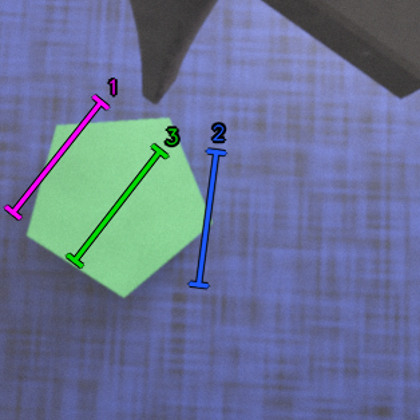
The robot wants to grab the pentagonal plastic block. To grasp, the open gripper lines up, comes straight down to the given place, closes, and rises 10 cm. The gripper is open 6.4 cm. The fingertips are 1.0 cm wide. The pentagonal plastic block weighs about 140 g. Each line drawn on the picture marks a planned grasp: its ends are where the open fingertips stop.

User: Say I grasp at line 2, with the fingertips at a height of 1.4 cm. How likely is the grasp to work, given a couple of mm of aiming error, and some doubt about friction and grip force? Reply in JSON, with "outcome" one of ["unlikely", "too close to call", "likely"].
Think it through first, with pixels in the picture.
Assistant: Open fingertips: (198, 284) and (216, 152)
Way in: clear.
The fingers overlap it by 2.3 cm from their tips.
They meet a corner or a slope.
That's too steep for friction to hold.
Answer: {"outcome": "unlikely"}
